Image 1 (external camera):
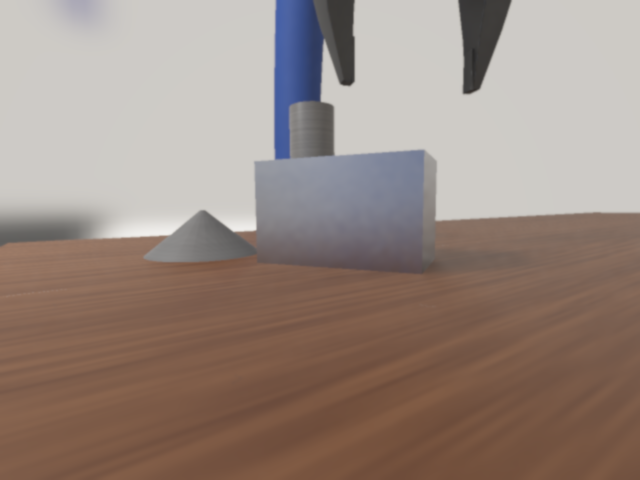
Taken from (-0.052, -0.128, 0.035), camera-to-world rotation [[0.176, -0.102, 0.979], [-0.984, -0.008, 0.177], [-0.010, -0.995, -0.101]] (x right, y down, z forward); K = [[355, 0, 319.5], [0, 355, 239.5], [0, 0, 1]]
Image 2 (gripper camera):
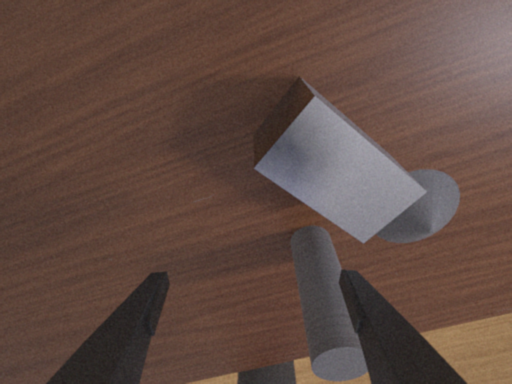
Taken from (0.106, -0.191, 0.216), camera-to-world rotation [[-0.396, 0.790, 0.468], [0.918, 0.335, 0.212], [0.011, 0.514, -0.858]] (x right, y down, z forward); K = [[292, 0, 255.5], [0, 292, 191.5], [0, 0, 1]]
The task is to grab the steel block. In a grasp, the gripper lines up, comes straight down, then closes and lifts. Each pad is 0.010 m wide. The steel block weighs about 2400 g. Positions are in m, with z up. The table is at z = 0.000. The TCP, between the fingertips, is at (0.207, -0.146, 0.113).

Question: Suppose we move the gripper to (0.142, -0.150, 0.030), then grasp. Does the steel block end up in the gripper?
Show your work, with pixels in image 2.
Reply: Open fingertips: (221, 108) and (355, 107)
Their height above the table: 0.030 m
Way in: clear.
The fingers overlap it by 0.030 m from their tips.
They meet a corner or a slope.
That's too steep for friction to hold.
Answer: No.

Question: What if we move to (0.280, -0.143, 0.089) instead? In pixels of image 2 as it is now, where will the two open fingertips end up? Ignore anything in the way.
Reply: (154, 321) and (278, 320)

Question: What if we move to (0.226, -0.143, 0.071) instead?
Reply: (182, 249) and (312, 248)

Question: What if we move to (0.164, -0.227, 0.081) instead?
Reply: (36, 115) and (221, 114)

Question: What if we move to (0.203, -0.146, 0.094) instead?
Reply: (179, 245) and (335, 244)
